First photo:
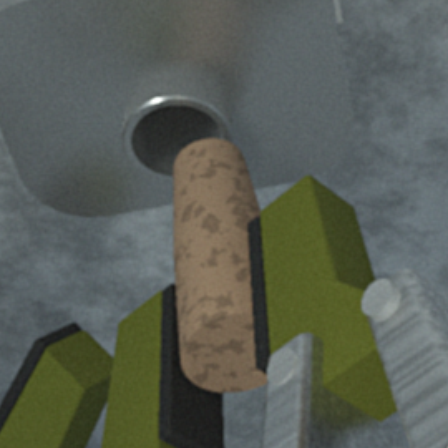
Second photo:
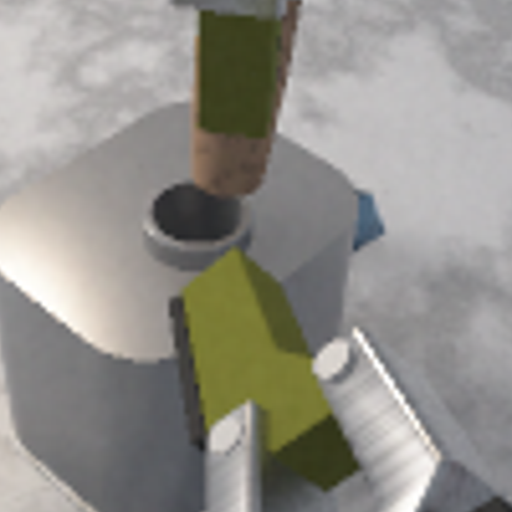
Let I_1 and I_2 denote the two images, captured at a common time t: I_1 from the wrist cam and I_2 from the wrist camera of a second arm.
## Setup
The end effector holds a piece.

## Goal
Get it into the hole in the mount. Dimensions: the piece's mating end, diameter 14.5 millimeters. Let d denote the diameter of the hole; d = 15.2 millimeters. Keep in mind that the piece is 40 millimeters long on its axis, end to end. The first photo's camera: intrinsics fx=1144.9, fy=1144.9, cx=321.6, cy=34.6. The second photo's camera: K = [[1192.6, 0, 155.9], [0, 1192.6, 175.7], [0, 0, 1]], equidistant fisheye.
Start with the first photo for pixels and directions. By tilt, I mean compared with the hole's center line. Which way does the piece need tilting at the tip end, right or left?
Right

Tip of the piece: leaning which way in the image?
Left

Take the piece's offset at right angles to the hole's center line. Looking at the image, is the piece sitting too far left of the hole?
No

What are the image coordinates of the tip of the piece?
x=209, y=167

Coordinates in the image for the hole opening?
x=177, y=141

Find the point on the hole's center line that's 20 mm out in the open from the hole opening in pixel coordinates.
x=174, y=223

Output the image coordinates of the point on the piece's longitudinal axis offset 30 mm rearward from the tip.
x=229, y=301

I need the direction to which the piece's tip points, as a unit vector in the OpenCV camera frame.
[-0.18, -0.54, 0.82]

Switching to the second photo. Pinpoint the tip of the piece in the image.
x=227, y=175

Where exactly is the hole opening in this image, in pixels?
x=197, y=211

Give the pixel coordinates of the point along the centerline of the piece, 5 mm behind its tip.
x=230, y=150

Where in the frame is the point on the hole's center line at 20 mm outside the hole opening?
x=199, y=116

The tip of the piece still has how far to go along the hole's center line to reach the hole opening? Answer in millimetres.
6.0 mm

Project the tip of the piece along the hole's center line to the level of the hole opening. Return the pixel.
x=226, y=202

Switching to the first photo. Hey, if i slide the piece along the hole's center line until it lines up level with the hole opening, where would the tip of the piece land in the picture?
x=209, y=144
